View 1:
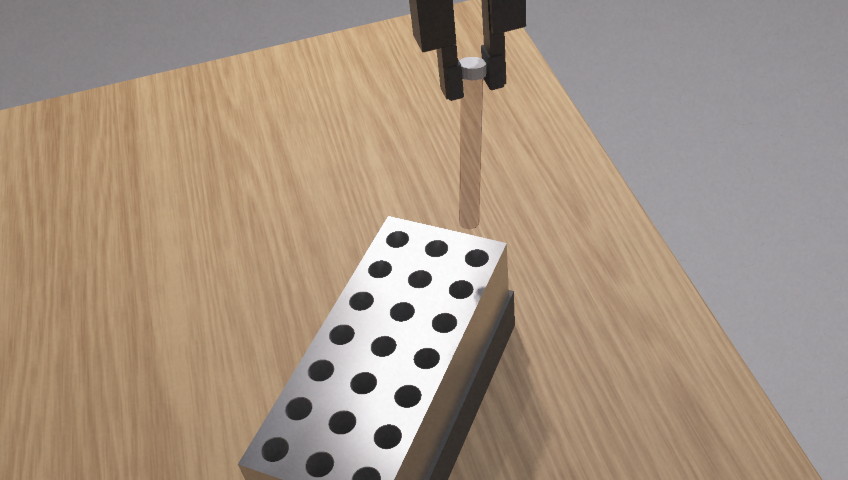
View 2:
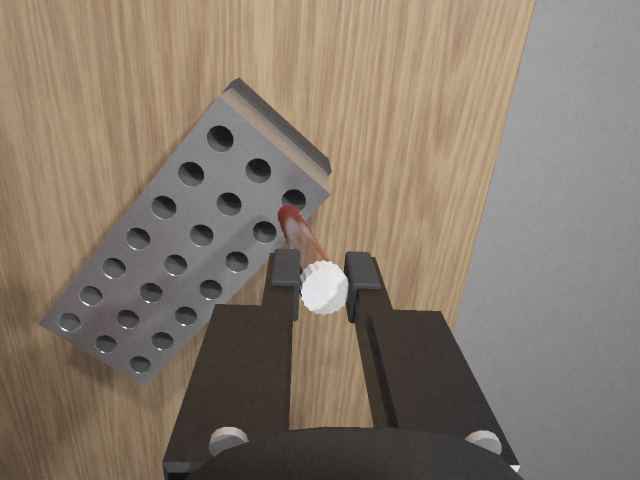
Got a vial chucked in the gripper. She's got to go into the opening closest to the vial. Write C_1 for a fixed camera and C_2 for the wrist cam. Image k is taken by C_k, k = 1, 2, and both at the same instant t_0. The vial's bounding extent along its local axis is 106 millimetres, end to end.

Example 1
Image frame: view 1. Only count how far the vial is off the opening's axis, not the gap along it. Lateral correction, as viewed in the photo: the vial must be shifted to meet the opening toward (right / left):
Right
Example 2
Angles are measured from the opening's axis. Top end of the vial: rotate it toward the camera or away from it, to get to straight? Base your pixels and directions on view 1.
Toward
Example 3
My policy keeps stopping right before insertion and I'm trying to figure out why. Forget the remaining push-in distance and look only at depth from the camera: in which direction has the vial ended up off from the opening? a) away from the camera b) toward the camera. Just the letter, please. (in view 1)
a
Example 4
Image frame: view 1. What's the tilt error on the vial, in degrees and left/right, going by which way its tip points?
5° left
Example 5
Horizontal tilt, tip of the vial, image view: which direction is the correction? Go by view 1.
Right
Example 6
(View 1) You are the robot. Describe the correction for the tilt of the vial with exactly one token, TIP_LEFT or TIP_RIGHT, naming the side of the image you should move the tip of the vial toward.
TIP_RIGHT
